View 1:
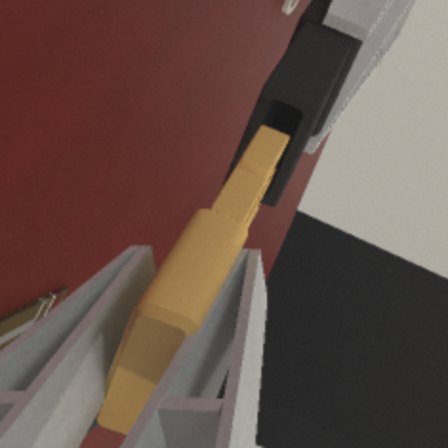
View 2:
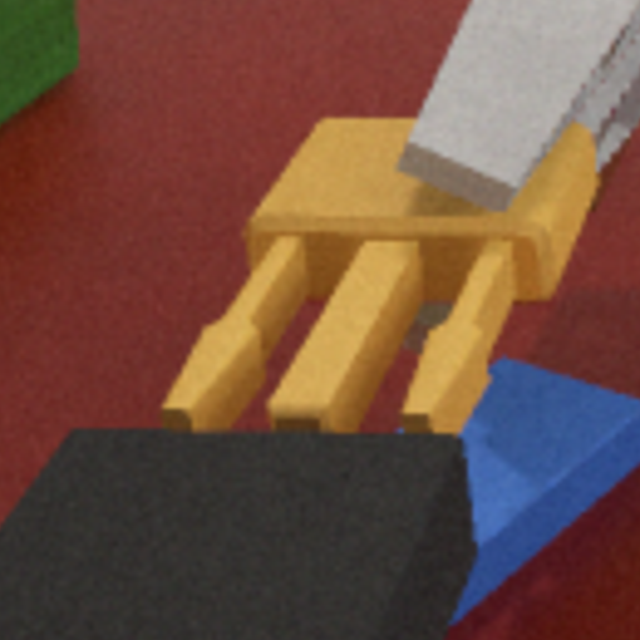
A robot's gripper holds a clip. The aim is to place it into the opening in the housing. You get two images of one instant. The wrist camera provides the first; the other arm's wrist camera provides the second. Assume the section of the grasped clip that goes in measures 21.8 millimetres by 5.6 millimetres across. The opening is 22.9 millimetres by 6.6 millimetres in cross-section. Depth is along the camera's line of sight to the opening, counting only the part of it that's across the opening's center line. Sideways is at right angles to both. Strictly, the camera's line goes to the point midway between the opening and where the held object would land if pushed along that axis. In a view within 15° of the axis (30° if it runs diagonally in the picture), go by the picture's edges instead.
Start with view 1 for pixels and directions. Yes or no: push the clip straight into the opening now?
Yes. It's lined up and straight, so push it straight in.
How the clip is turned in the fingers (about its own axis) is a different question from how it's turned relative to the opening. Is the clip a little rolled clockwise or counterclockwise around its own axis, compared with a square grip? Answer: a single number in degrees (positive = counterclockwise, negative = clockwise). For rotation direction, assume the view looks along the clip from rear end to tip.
-26
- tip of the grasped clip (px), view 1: [258, 169]
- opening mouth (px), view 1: [269, 149]
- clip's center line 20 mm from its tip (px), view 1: [210, 254]
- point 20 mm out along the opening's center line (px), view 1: [224, 228]
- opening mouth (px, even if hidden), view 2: [277, 492]
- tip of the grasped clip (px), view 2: [299, 442]
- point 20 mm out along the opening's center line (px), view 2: [371, 323]
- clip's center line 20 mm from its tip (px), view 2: [387, 284]
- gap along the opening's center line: 5.2 mm
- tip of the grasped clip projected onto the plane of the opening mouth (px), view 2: [272, 491]
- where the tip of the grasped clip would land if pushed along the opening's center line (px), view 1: [269, 150]
